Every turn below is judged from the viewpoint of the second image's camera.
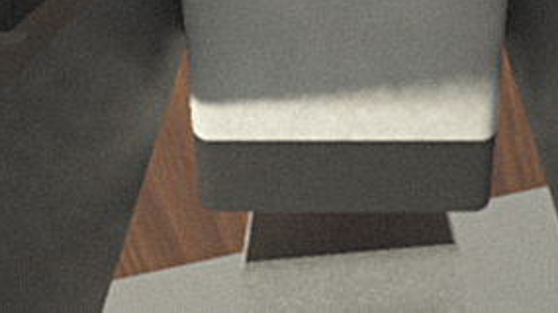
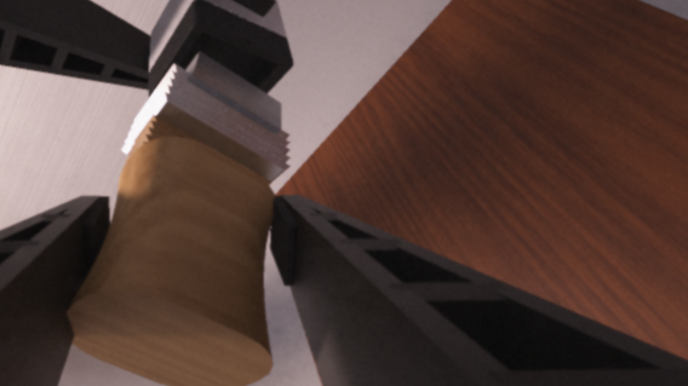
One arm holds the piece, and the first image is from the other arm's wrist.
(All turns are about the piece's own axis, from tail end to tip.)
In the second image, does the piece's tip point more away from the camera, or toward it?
away
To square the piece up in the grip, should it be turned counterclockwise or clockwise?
counterclockwise
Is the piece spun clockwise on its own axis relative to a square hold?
yes
